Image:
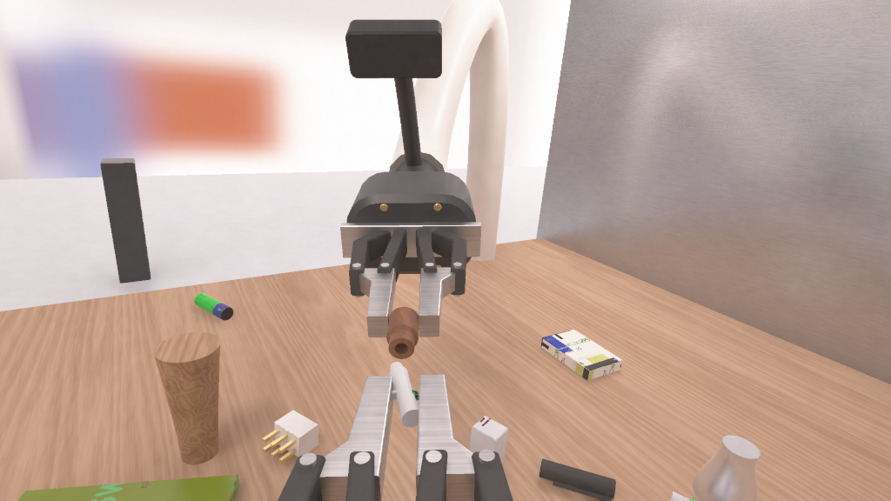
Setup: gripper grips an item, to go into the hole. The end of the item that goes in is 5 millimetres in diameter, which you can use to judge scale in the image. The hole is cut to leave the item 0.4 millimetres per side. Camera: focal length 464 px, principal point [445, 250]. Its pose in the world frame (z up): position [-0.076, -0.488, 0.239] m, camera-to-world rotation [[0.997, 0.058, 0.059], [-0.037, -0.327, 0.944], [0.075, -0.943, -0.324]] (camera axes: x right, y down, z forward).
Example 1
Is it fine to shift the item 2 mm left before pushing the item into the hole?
Not yet. That move goes the wrong way. Tilt the item's rear end 14° left and 4° away from the camera, pivoting on its tip. Shift the item 2 mm right. Then push it straight in.
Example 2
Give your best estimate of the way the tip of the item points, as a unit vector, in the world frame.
[-0.25, 0.97, 0.04]
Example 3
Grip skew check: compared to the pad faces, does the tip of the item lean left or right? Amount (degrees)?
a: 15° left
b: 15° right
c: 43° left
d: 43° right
a
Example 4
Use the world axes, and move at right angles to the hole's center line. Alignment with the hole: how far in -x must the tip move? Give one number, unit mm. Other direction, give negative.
-2
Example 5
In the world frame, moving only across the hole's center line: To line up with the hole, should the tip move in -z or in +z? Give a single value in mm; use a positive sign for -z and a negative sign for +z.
0
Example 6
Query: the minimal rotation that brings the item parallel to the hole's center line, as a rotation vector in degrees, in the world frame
[3, 1, -14]
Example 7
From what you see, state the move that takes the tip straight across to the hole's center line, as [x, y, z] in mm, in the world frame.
[1.5, 0.0, 0.3]
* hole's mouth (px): [401, 348]
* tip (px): [396, 366]
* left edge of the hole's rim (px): [394, 348]
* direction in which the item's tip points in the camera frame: [-0.28, -0.37, 0.89]
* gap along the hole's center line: 12 mm
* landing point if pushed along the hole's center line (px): [397, 349]
